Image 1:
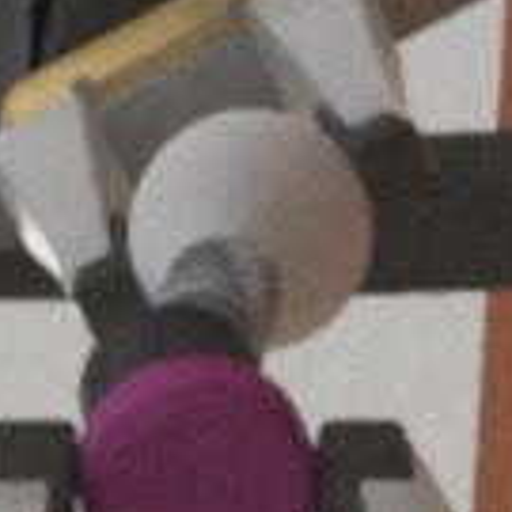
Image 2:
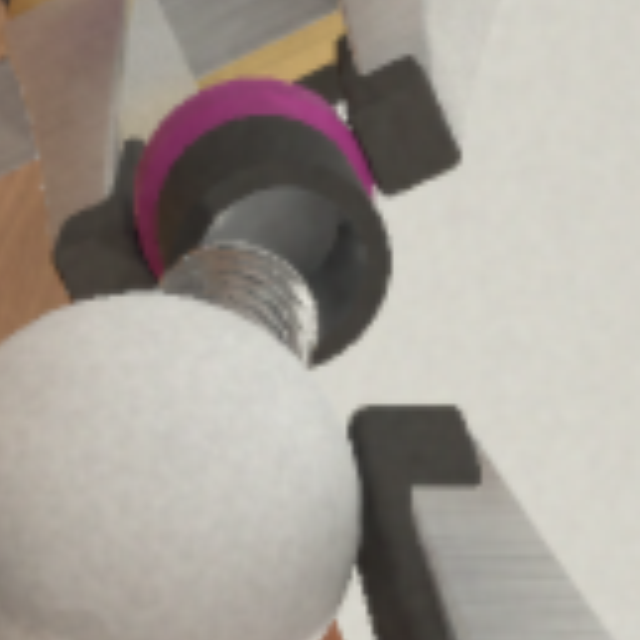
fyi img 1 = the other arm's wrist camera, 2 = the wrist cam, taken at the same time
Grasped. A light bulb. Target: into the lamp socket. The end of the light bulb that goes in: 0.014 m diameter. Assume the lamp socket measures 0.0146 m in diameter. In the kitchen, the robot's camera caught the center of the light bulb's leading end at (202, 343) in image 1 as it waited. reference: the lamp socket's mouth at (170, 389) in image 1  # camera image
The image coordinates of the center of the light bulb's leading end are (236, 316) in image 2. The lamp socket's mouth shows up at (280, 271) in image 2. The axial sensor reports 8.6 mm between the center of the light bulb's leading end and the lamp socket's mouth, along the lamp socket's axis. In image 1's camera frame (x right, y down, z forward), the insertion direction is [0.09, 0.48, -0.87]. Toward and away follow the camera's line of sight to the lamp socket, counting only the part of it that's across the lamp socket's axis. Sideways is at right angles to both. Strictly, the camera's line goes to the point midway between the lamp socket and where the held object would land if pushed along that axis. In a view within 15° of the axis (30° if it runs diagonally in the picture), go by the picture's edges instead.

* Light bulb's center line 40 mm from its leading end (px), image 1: (260, 209)
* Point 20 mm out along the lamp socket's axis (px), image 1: (148, 316)
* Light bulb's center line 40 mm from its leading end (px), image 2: (107, 578)
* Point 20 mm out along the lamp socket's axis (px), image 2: (314, 357)
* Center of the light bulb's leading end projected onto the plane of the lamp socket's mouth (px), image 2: (225, 281)
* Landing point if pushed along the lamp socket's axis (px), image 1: (214, 376)

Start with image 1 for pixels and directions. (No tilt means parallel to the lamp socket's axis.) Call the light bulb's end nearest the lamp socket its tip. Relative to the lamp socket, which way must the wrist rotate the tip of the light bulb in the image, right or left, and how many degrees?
Right, 19 degrees

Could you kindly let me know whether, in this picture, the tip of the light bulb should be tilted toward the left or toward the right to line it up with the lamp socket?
The tip should be tilted toward the right.
